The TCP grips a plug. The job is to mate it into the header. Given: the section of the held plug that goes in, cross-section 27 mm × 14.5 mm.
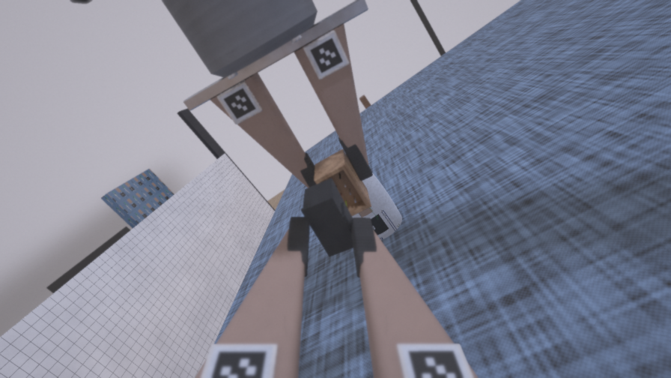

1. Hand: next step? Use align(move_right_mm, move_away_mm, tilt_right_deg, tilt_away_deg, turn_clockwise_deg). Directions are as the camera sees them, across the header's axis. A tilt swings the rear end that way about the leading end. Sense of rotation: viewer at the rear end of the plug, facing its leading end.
align(7.8, 7.4, 0, 0, -5)
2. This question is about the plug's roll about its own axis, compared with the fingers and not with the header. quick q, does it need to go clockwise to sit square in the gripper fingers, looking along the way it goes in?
yes
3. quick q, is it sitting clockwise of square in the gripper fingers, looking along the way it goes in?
no
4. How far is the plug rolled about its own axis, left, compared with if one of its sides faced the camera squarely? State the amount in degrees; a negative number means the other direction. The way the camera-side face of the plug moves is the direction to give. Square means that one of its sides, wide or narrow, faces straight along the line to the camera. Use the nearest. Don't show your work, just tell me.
+24
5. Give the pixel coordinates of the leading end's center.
(329, 204)
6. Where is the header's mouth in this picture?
(343, 194)
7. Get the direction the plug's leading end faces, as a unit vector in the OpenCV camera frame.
[-0.02, -0.47, 0.88]
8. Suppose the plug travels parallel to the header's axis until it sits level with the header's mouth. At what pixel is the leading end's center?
(329, 183)
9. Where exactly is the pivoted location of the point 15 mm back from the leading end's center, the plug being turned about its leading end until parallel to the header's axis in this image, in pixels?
(330, 221)
